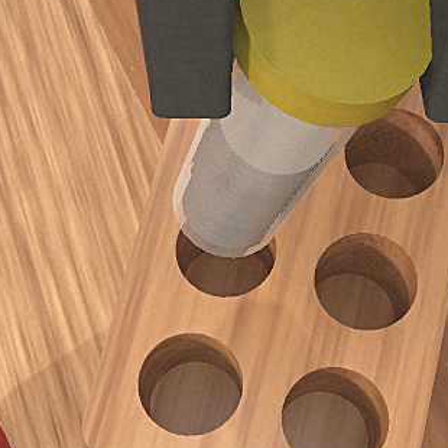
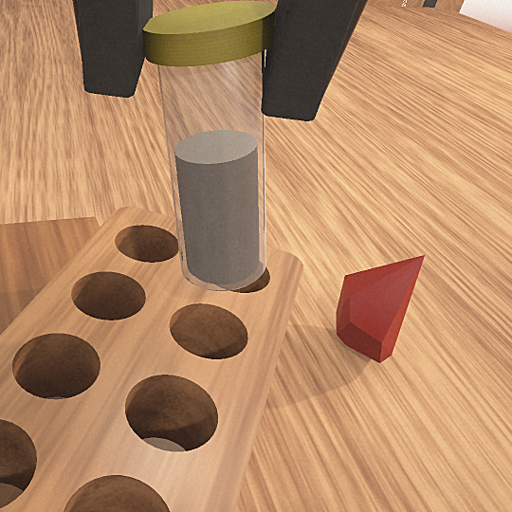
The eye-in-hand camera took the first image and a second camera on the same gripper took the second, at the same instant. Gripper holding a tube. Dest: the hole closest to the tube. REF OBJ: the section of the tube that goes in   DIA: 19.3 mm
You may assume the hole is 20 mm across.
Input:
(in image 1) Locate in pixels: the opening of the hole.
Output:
[226, 249]

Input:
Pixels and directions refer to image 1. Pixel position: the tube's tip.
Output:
[226, 207]

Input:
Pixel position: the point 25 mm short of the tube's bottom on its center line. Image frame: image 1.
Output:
[266, 137]

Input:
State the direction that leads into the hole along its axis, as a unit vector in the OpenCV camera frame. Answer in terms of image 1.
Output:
[0.03, 0.24, 0.97]

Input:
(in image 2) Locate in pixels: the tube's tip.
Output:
[223, 267]

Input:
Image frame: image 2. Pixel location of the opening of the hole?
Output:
[208, 329]

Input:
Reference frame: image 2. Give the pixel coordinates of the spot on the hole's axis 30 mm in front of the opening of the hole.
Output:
[232, 231]

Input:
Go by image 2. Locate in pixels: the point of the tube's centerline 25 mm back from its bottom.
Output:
[216, 169]

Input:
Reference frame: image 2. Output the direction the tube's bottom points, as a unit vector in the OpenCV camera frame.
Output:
[0.16, 0.81, 0.56]

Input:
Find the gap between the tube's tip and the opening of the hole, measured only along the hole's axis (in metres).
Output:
0.0198

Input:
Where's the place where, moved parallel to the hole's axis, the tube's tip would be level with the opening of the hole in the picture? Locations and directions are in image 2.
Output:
[208, 329]

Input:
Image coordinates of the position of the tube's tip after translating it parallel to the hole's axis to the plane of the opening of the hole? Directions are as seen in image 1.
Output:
[226, 248]

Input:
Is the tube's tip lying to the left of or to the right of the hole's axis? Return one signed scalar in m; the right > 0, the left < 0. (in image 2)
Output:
-0.0001

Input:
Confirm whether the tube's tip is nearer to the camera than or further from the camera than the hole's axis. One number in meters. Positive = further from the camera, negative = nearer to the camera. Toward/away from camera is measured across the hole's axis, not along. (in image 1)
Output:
0.0000
